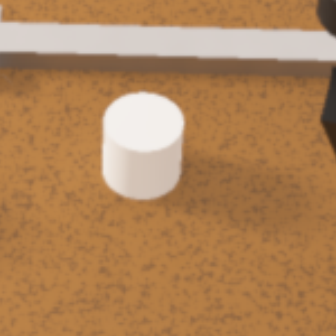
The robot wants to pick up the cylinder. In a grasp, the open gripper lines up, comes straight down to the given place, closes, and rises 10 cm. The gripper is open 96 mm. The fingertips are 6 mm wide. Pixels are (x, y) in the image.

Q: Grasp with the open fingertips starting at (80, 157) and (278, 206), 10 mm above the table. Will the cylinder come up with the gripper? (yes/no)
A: yes
